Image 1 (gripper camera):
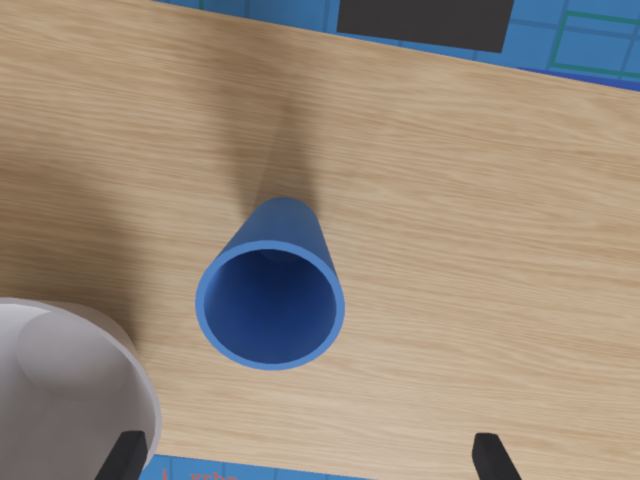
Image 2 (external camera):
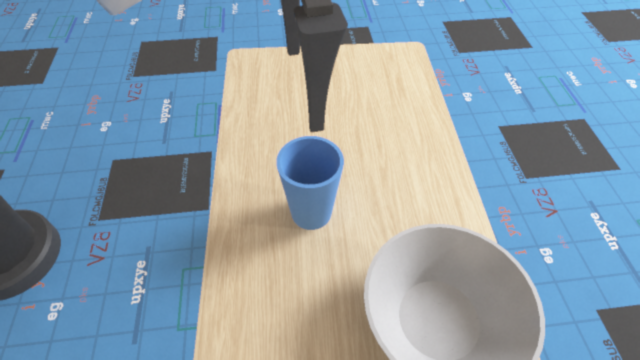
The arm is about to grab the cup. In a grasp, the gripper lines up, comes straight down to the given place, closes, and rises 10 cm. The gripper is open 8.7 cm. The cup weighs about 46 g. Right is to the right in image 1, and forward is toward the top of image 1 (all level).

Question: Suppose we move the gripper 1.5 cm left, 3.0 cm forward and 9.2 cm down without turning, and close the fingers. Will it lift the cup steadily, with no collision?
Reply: No

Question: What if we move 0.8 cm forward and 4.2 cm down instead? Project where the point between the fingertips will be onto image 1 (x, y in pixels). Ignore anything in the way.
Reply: (311, 329)

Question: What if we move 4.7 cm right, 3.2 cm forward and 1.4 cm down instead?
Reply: (483, 311)

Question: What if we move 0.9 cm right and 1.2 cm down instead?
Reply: (343, 411)

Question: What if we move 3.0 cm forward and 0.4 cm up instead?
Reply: (309, 359)

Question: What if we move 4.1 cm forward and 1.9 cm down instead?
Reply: (310, 273)

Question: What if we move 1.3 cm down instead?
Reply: (311, 407)

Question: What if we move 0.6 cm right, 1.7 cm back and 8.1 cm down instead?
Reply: (325, 329)
